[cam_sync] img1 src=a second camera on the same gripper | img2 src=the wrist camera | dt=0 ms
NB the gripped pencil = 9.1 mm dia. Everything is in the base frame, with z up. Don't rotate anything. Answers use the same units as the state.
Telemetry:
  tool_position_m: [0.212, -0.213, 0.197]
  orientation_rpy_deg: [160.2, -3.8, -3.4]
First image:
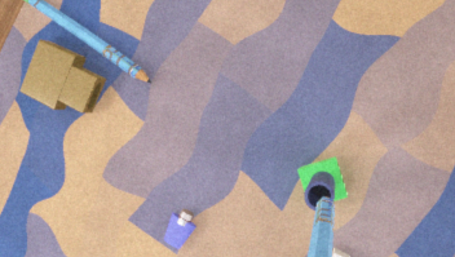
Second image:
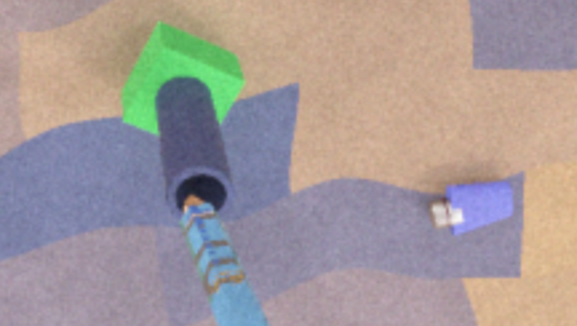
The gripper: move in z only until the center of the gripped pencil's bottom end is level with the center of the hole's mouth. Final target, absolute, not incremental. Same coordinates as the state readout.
[0.212, -0.213, 0.193]
